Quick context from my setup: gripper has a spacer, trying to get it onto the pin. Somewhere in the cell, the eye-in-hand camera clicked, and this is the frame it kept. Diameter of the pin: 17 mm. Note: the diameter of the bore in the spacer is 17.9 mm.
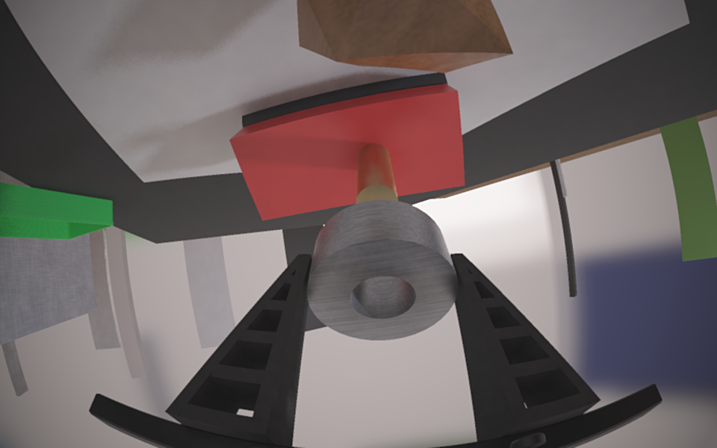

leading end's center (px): (380, 256)
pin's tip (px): (377, 203)
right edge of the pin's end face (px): (398, 202)
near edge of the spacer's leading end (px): (376, 199)
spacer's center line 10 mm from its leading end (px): (381, 278)
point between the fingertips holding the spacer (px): (381, 262)
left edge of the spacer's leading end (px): (315, 260)
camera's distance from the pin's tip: 12.1 cm
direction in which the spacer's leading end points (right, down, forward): [0.01, -0.57, 0.82]
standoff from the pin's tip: 32.0 mm
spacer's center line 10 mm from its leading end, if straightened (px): (381, 278)
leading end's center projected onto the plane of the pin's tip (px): (376, 203)
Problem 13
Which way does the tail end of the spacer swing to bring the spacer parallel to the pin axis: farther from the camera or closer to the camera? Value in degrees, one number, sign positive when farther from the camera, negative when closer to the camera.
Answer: 0
